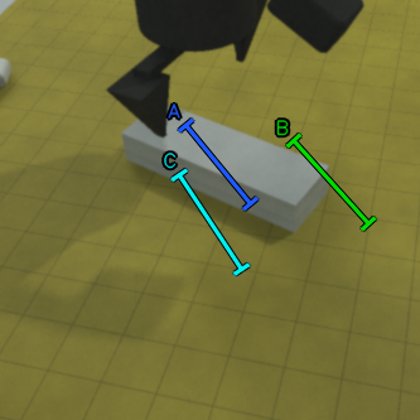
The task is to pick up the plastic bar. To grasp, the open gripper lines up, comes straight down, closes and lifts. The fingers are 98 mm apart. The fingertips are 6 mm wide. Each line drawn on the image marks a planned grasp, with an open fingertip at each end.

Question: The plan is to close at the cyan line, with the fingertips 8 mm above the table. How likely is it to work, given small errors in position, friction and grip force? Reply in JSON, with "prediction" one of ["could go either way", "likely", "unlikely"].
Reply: {"prediction": "unlikely"}
